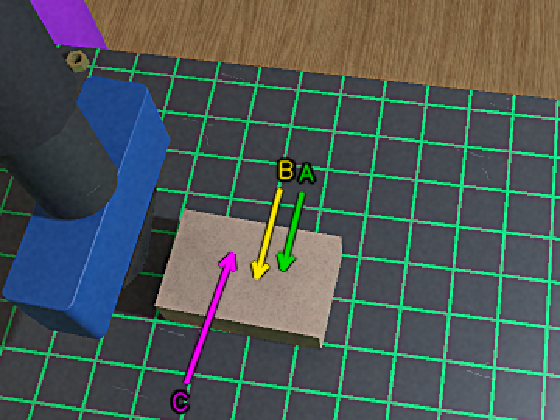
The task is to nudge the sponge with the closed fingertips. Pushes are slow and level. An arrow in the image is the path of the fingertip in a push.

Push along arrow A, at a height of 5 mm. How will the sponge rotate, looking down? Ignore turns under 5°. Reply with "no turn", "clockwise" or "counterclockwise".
clockwise
